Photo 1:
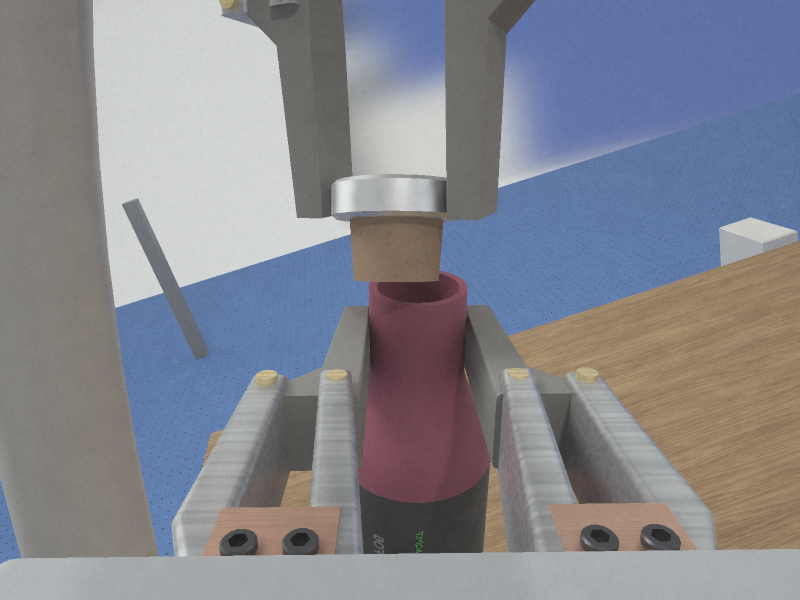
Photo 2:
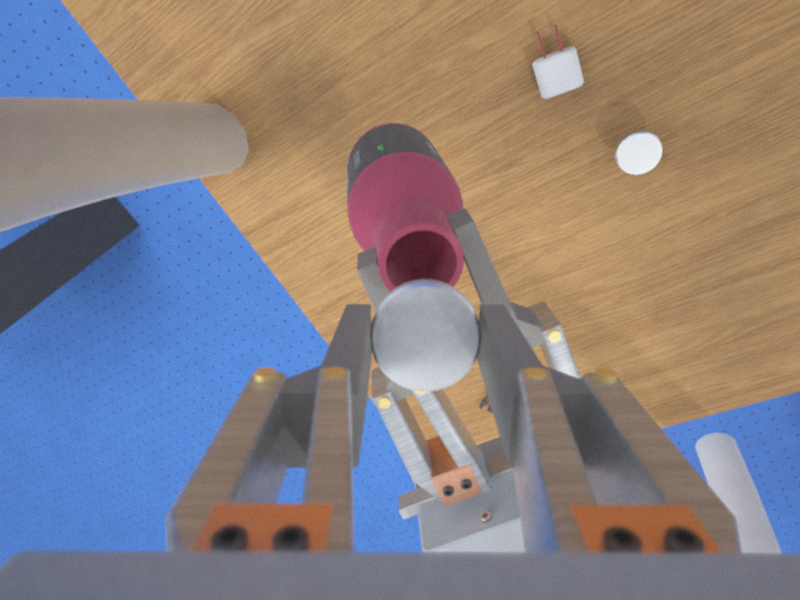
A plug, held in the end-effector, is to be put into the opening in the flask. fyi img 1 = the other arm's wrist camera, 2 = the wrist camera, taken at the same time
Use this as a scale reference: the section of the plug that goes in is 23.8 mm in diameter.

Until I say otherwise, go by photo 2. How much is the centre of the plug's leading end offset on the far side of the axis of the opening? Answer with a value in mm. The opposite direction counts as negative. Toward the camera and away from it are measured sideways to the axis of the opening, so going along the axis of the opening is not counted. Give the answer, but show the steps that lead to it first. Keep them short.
Photo 2: leading end at [424, 321], opening at [421, 264]
Photo 1: leading end at [396, 280], opening at [417, 285]
Let g be the gap along the axis, d the offset away from photo 2's camera, and s the offset to the right in photo 2
s ≈ -4.1 mm
In photo 2 it looks 19.0 mm out along the axis: 0.42 g + 0.91 d + 0.02 s = 19.0
In photo 1 it looks 1.4 mm out along the axis: 0.92 g - 0.38 d - 0.03 s = 1.4
Solving: g = 8.4 mm, d = 17.1 mm
Answer: +17.1
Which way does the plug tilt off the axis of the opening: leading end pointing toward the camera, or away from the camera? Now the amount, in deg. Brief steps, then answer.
If it were straight, the plug would be seen about 30° from end-on
It's seen about 11° from end-on
Its rear end leans 30 - 11 = 19° toward the camera, so its leading end points away from the camera
Answer: away, 19°
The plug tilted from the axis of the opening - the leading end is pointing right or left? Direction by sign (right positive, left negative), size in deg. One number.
+2
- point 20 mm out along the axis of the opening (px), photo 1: [418, 219]
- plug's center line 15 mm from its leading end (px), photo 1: [396, 222]
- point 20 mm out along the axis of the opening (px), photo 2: [429, 290]
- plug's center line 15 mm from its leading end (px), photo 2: [425, 331]
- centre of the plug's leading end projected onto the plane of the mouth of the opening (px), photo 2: [421, 310]
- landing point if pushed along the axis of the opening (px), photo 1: [396, 309]
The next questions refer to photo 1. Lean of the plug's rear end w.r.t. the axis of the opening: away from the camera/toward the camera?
away
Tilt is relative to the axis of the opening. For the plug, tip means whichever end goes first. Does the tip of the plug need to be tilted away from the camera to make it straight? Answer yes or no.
yes
